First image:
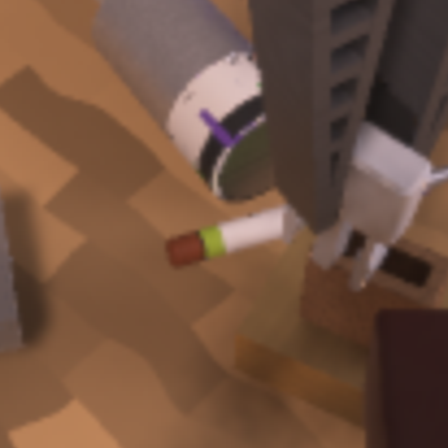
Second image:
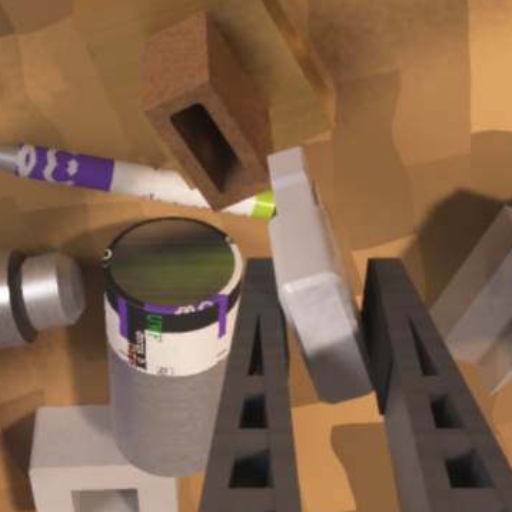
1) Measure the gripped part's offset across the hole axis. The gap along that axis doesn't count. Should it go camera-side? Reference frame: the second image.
Yes.
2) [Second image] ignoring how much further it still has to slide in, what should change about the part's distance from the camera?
make it closer
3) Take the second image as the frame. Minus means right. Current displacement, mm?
-15.3 mm
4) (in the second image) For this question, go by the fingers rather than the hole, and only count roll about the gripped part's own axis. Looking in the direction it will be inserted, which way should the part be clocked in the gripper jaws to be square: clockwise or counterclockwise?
Clockwise
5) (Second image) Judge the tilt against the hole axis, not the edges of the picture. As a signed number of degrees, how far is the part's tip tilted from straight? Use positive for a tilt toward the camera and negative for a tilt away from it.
-7°
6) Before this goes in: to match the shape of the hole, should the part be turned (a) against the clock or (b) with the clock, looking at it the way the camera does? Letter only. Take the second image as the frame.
a
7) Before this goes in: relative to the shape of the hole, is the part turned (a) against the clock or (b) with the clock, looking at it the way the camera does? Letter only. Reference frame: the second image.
b
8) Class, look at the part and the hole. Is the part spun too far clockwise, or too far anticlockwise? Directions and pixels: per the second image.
clockwise
